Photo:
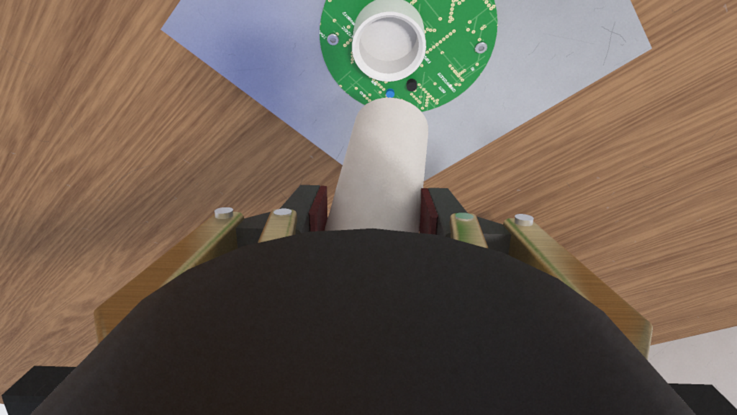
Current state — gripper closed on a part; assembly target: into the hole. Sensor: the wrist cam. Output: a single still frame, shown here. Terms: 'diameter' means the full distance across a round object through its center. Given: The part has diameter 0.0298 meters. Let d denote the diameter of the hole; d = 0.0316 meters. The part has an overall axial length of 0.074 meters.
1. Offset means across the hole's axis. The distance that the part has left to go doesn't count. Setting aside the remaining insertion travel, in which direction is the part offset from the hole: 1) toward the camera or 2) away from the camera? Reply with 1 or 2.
1

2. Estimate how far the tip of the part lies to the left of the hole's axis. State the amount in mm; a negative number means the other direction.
0

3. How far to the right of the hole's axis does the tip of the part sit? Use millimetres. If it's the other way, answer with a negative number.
0
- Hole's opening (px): (388, 48)
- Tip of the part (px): (391, 129)
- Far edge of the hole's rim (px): (389, 75)
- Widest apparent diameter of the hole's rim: 60 px
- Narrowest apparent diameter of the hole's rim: 56 px
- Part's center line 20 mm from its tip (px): (384, 163)
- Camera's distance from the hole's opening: 23.2 cm
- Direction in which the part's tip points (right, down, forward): [0.15, -0.76, 0.64]
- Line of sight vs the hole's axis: 29°
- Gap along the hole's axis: 72 mm
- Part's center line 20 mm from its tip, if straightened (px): (391, 163)
